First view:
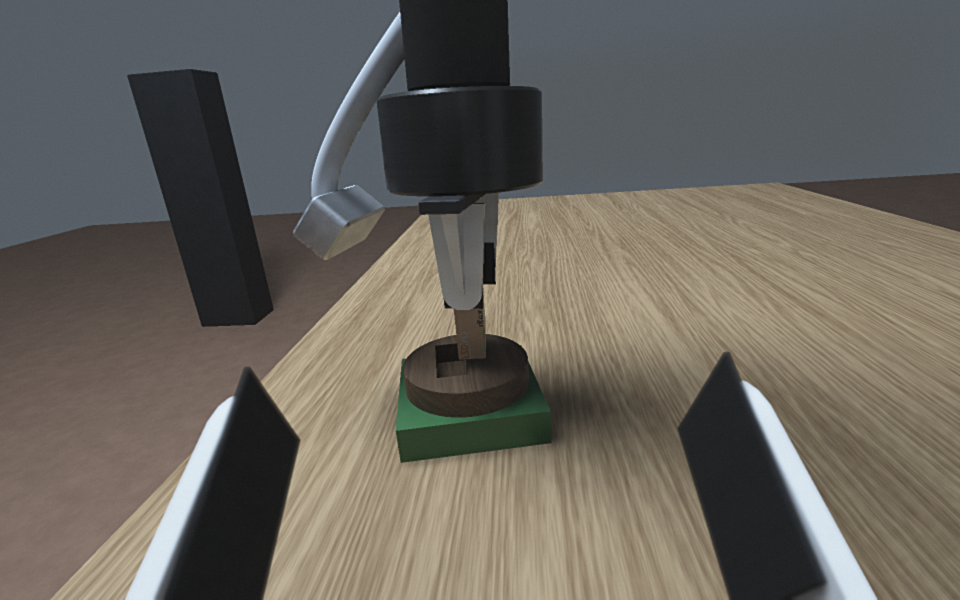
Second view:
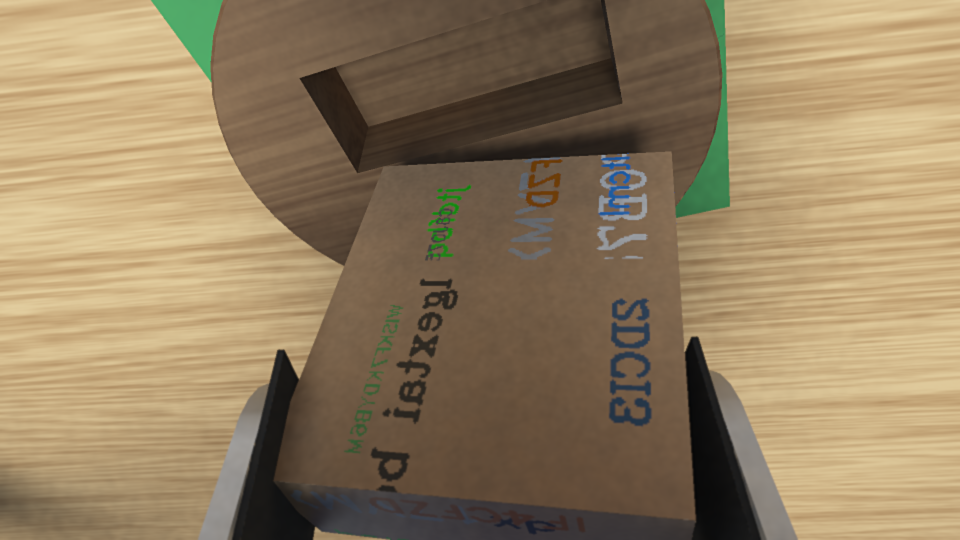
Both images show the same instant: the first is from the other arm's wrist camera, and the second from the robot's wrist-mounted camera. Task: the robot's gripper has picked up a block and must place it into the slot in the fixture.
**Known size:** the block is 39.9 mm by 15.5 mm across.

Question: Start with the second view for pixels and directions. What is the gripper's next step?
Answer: Tilt the block's back end 8° right, pivoting on its leading end. Turn it 7° counterclockwise, as seen from its back end. Shift the block 9.1 mm left and 12.7 mm closer to the camera. Then push it straight in.
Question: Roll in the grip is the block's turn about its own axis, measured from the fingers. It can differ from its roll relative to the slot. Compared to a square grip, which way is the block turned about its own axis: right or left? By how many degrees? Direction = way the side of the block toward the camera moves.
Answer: 10° left
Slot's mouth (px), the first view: (450, 359)
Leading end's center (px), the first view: (473, 339)
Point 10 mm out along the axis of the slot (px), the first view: (449, 344)
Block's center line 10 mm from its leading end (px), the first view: (471, 325)
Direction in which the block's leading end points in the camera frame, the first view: [0.06, 0.87, 0.49]
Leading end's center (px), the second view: (526, 200)
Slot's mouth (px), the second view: (463, 90)
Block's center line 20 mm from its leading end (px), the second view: (509, 310)
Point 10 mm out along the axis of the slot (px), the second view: (460, 133)
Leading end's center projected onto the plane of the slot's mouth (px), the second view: (524, 162)
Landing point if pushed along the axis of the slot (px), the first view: (474, 352)
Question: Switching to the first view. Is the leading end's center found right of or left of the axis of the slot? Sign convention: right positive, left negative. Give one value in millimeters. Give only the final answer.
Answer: 14.6
